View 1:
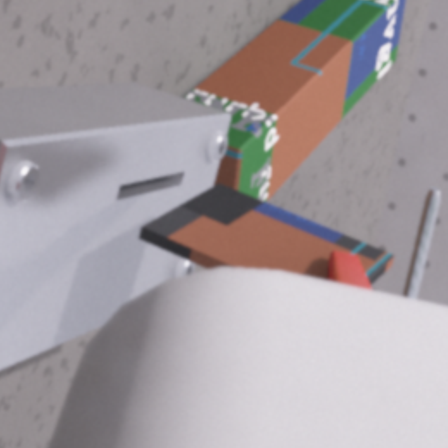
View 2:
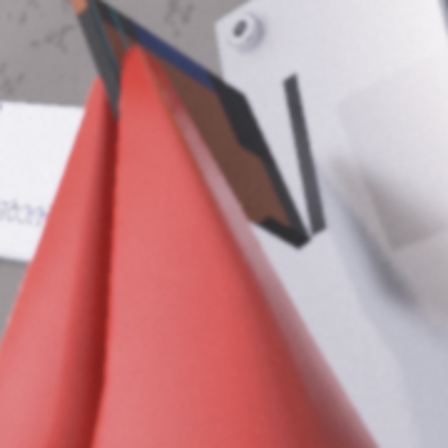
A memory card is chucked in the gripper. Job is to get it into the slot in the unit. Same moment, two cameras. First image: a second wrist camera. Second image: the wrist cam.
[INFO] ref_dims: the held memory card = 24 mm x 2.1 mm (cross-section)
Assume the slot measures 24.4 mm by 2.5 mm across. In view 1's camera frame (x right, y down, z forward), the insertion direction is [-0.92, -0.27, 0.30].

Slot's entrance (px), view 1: (152, 185)
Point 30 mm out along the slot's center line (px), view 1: (321, 243)
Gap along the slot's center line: 8.5 mm
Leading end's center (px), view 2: (272, 170)
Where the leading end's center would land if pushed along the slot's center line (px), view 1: (132, 192)

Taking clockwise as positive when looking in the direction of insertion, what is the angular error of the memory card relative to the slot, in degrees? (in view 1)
-11°

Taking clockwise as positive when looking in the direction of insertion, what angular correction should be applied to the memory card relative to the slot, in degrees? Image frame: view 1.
11°
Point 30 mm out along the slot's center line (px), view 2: (144, 53)
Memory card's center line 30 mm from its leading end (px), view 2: (114, 72)
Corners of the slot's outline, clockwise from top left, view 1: (119, 185), (184, 171), (181, 185), (115, 200)
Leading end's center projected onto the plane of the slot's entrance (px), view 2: (315, 196)

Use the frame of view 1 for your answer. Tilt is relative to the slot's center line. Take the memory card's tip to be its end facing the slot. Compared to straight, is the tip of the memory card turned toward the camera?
No

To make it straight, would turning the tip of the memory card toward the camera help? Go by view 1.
Yes
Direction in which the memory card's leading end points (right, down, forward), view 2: [0.63, 0.41, 0.66]
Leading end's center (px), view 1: (180, 209)
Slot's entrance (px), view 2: (303, 152)

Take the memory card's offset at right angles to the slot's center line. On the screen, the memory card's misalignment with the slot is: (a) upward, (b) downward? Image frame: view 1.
(b) downward

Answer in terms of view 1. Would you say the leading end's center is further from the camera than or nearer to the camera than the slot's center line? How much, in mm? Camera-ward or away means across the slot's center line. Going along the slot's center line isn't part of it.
Nearer, 6.7 mm

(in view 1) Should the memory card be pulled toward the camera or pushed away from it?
pushed
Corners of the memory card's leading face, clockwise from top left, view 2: (234, 105), (247, 95), (313, 241), (299, 251)

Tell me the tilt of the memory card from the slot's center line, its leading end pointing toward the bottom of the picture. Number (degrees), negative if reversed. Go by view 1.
-3

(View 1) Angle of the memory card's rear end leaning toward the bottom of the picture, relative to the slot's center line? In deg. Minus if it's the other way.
3
